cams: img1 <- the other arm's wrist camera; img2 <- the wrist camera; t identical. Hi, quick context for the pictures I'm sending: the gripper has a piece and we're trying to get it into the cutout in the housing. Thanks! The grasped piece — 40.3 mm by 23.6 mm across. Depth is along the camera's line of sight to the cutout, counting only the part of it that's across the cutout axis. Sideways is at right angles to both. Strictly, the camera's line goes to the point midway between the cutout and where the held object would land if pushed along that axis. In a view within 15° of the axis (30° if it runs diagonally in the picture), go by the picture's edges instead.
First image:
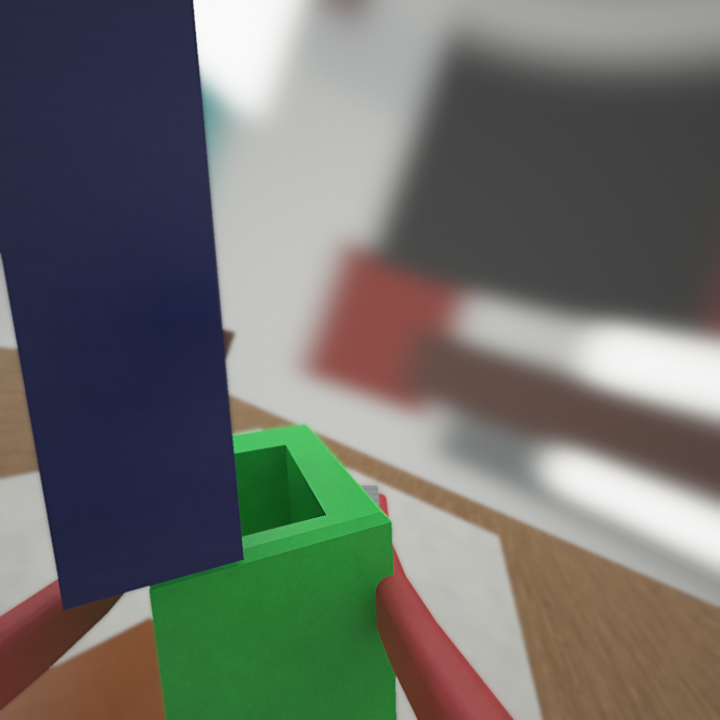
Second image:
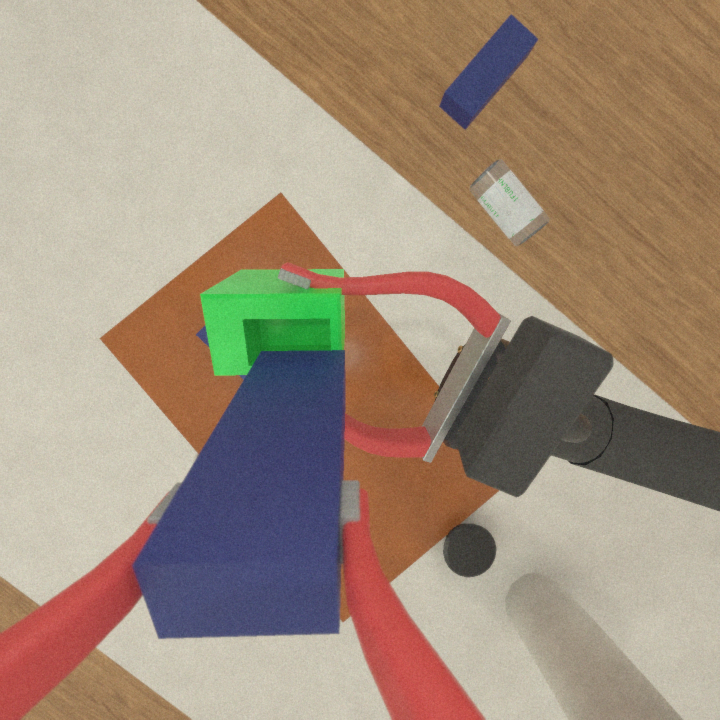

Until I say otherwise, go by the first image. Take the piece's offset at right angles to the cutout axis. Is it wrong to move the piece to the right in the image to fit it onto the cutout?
No
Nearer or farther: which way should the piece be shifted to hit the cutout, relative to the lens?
Farther
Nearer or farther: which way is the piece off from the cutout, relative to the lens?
Nearer
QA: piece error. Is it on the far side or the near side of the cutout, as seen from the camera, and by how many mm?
Near side, 6.4 mm
